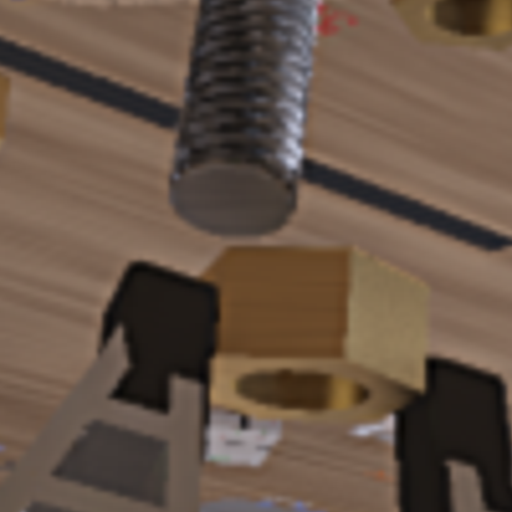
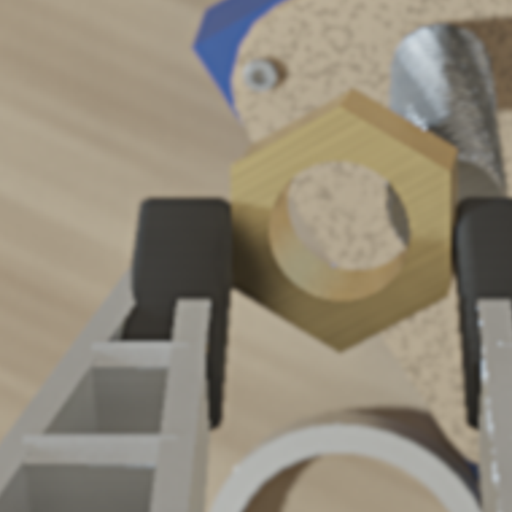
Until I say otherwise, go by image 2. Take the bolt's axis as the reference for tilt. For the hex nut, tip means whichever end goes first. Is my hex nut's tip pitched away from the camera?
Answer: Yes.
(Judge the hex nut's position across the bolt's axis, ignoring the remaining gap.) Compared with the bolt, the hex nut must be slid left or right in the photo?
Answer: Right
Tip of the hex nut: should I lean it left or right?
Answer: Left.
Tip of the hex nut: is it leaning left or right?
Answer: Right.
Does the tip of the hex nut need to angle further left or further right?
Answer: Further left
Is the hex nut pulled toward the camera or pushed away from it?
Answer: pulled
